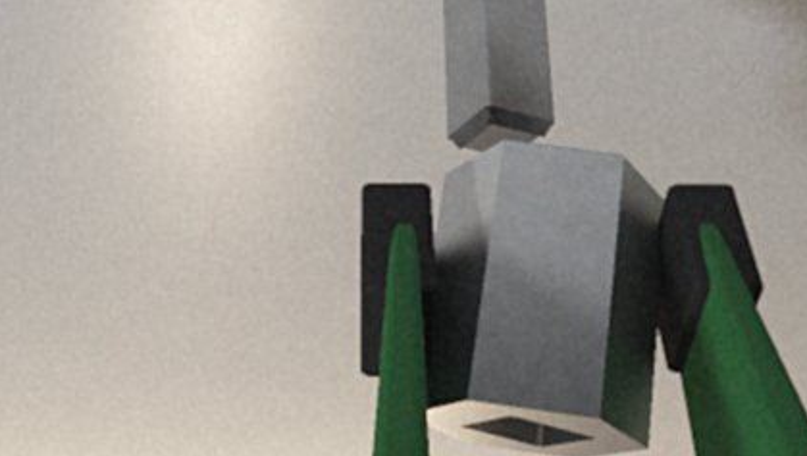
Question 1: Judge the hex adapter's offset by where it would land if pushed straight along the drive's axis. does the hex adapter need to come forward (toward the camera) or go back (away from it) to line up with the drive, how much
back, 11.8 mm
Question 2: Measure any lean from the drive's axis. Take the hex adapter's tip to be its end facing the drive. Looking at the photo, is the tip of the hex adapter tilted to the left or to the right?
To the right.
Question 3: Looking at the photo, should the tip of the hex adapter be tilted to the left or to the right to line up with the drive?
To the left.
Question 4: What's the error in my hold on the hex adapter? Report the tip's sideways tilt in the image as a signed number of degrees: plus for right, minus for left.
10.1°
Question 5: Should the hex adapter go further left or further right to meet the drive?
left
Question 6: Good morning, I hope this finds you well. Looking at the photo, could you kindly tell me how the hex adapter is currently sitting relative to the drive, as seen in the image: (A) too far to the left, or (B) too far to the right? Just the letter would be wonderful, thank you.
B
